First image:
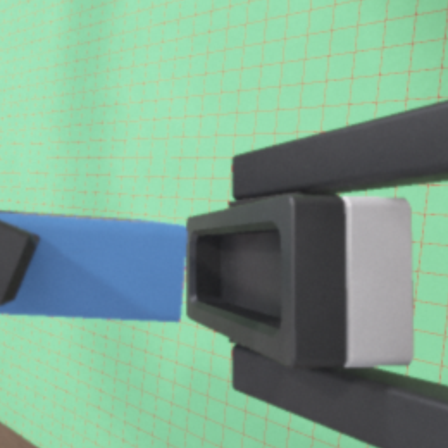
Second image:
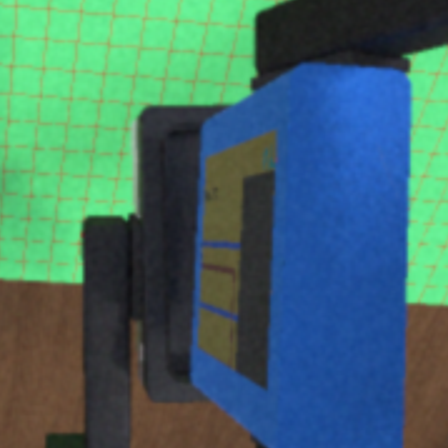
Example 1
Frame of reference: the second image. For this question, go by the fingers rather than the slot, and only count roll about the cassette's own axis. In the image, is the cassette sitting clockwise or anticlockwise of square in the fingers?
clockwise
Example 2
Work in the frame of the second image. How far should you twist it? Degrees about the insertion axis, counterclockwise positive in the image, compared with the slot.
+4.5
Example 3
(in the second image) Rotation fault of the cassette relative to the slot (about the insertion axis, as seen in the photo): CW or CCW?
CW
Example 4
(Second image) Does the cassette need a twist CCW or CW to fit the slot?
It needs a 4.5° twist CCW.
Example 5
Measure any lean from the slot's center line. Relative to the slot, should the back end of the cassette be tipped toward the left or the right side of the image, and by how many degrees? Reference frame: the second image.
Toward the left side, 2.8 degrees
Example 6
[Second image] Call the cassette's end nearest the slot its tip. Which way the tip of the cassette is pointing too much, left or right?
It points too much to the left.
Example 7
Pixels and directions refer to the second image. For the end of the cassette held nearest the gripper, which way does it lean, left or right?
right
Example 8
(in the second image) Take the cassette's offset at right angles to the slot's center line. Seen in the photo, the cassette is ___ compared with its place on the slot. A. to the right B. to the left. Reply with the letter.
A
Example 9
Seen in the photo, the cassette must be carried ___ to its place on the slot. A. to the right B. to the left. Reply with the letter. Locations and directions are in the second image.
B
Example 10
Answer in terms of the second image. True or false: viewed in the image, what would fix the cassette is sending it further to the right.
False
